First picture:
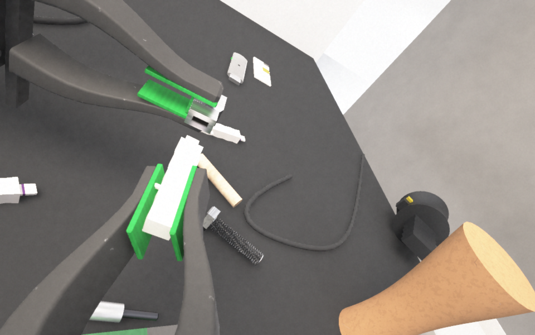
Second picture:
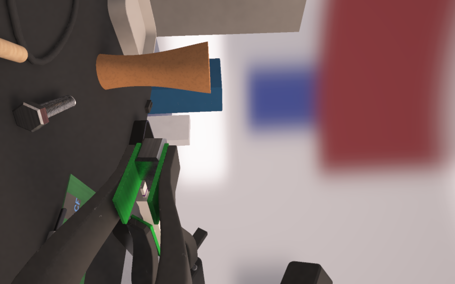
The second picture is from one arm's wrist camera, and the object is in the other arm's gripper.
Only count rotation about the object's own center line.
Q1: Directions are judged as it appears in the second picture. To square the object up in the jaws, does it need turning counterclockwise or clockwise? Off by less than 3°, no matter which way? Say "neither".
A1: Clockwise
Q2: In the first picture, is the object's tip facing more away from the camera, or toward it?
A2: Away
